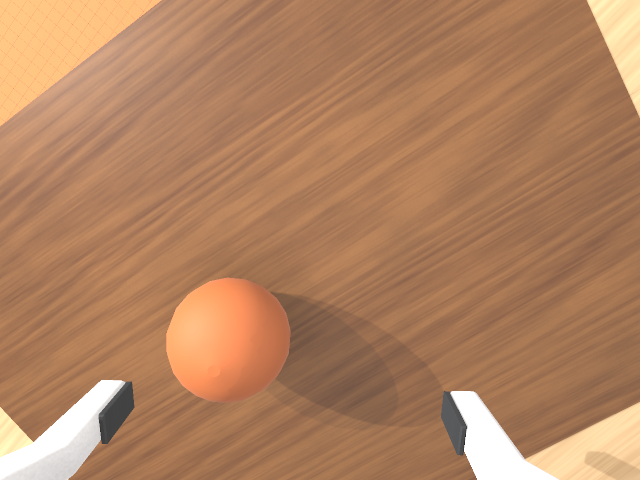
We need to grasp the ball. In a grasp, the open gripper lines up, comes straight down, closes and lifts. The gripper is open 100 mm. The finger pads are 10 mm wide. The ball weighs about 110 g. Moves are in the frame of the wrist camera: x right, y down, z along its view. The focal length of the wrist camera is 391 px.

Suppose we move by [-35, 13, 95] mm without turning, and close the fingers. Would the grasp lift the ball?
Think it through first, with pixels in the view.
Open fingertips: [152, 350] and [328, 356]
Their height above the table: 42 mm
Way in: clear.
The fingers overlap it by 28 mm from their tips.
Width at the pads: 66 mm
Once gripped, the pads press on it about 10° from head-on.
Weight: about 110 g
Center of mass: [230, 337], 6 mm horizontally from the middle of where it's gripped
The pads can hold that.
Answer: Yes.
